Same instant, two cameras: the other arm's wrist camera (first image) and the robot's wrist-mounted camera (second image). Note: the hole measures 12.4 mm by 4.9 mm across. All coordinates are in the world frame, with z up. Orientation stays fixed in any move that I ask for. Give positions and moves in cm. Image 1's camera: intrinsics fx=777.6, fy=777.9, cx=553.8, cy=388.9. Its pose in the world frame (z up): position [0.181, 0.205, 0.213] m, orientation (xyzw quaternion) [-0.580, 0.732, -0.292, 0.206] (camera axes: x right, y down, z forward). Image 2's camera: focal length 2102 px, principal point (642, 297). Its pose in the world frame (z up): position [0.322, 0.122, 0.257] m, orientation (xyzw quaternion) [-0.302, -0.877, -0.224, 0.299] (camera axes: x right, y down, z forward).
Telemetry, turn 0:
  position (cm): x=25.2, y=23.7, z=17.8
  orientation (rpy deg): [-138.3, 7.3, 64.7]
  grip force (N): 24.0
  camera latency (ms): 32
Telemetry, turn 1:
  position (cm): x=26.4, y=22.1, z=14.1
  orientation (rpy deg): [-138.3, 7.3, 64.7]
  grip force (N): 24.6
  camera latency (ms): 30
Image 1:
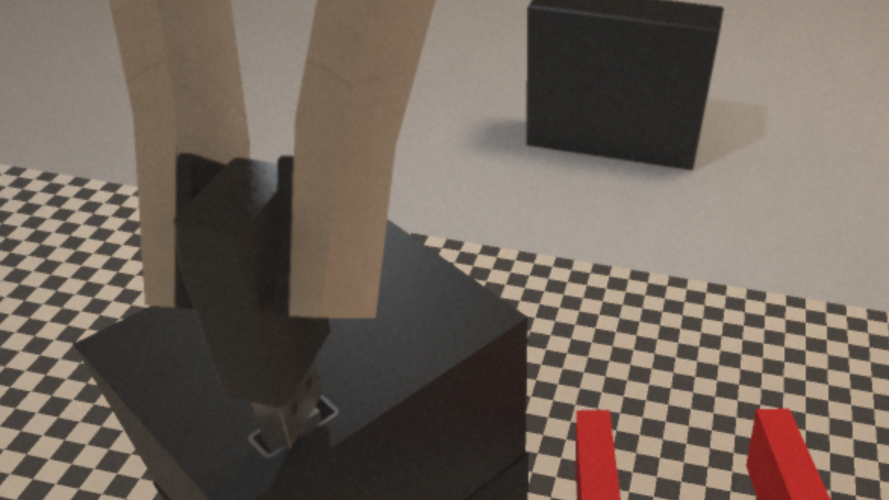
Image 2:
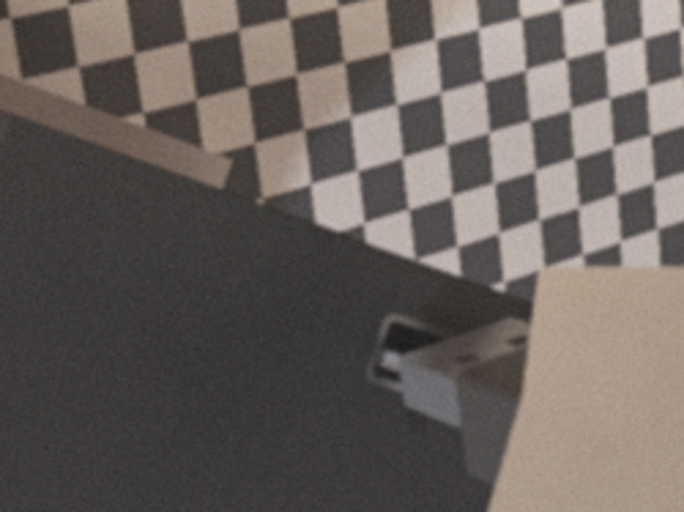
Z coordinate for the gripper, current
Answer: 14.1 cm

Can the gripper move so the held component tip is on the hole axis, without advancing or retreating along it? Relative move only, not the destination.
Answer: x=0.1, y=0.1, z=0.0

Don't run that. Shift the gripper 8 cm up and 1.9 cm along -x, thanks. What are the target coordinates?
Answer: x=24.5, y=22.1, z=22.1
